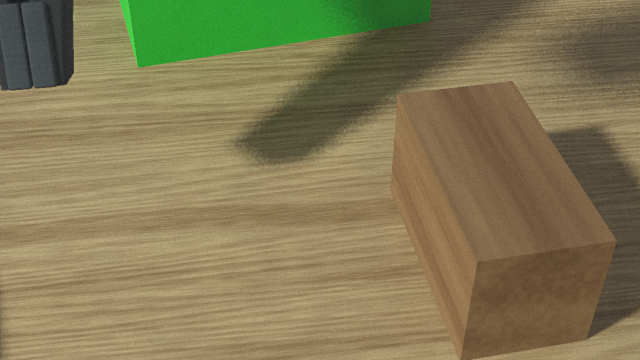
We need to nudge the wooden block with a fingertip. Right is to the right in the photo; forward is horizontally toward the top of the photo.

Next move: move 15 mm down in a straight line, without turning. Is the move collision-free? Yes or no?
Yes
